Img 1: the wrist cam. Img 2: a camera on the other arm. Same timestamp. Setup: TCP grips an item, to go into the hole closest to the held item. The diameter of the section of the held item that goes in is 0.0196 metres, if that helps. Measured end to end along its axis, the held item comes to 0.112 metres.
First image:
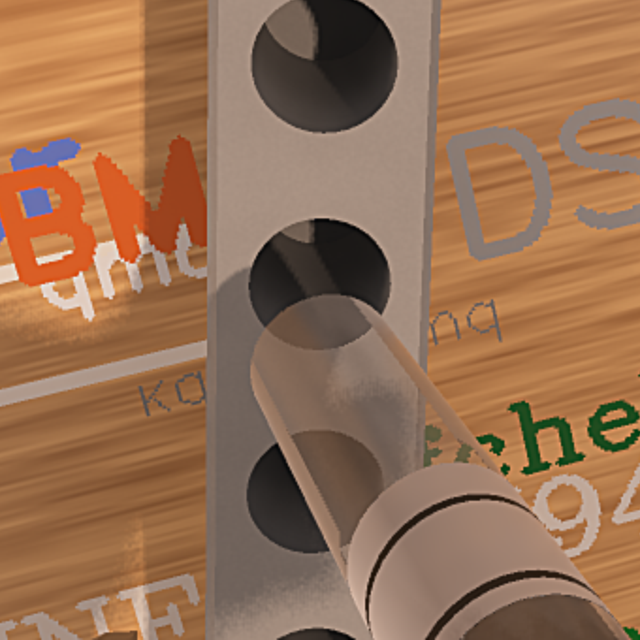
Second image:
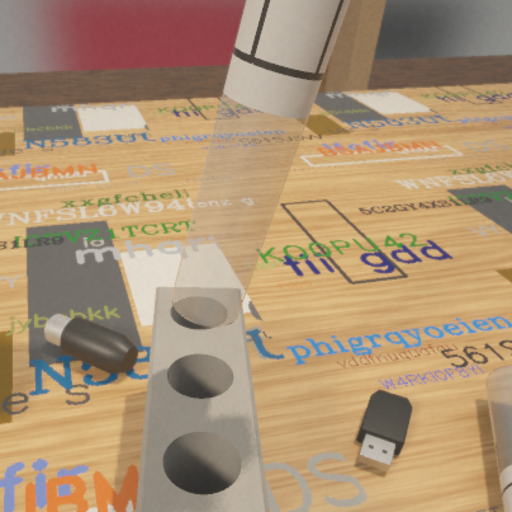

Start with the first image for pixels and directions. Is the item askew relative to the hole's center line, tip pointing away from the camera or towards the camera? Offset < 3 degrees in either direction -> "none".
none

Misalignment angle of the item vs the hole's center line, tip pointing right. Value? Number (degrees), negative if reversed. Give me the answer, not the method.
-12

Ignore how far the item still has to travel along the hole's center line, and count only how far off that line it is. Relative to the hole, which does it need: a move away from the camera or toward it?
toward

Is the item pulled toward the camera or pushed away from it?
pushed
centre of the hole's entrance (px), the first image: (320, 284)
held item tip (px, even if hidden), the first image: (322, 361)
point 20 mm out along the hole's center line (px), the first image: (321, 335)
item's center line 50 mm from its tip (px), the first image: (426, 528)
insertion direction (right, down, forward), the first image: [-0.20, -0.23, 0.95]
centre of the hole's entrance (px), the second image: (200, 375)
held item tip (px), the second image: (204, 308)
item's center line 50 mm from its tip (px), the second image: (258, 127)
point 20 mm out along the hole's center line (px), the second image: (202, 324)
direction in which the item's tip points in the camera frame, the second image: [-0.22, 0.77, 0.60]
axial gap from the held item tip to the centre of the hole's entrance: 2.6 cm
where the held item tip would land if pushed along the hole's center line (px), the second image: (200, 377)
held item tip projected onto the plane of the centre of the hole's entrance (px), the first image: (321, 291)
